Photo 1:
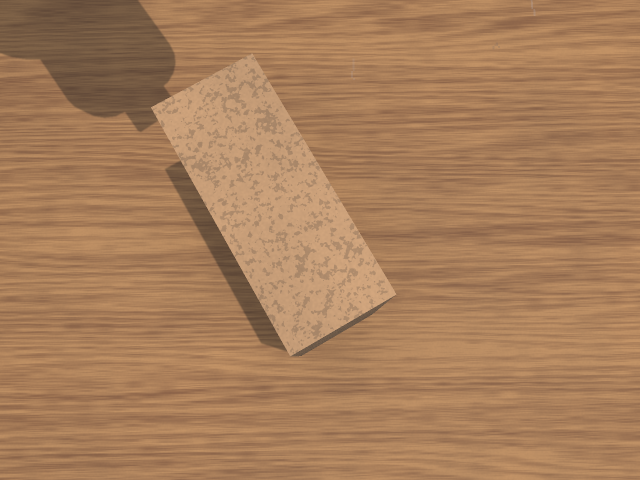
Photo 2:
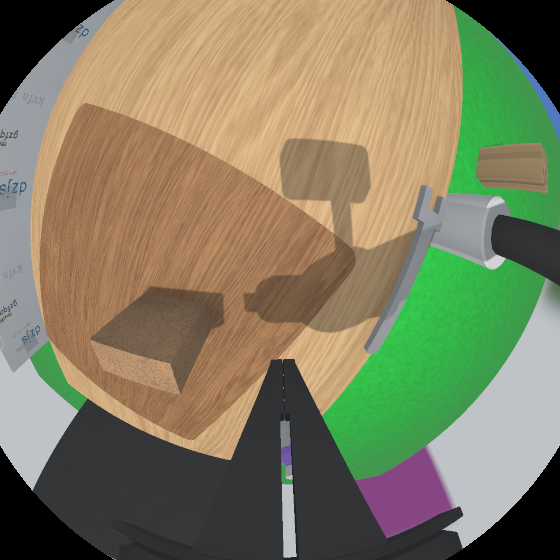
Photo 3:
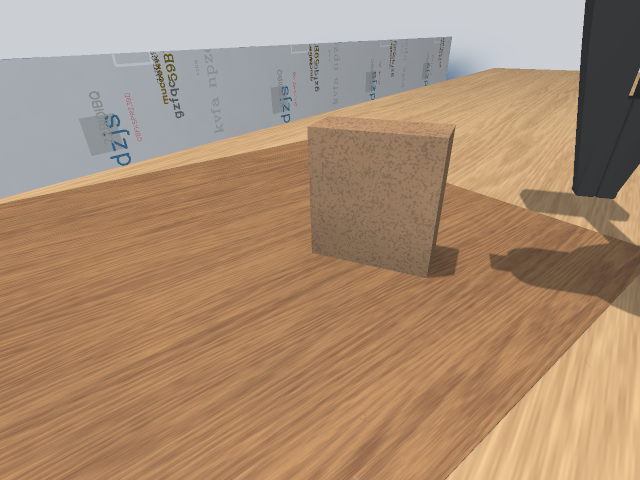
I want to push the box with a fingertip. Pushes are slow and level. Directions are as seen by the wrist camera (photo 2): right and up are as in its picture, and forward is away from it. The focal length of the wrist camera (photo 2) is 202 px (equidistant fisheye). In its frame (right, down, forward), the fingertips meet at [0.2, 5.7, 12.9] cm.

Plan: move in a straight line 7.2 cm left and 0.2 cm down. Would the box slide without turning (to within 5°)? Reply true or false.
true
